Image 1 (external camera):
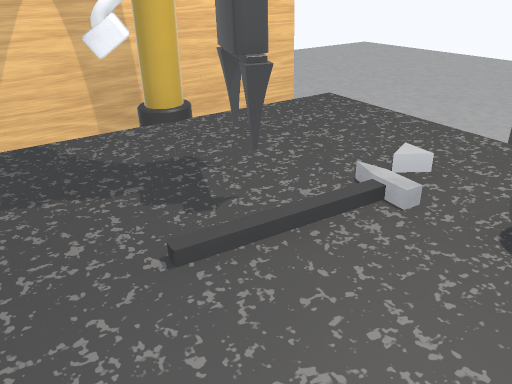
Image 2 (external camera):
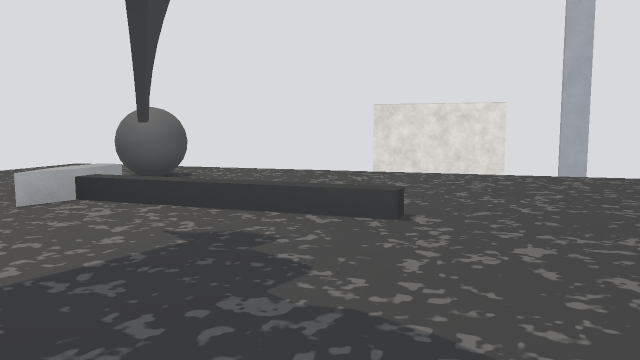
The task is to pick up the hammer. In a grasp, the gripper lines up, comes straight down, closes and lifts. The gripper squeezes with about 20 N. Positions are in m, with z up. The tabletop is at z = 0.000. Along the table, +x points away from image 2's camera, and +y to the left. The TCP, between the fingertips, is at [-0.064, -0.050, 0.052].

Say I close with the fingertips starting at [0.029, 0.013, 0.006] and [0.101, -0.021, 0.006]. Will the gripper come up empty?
No
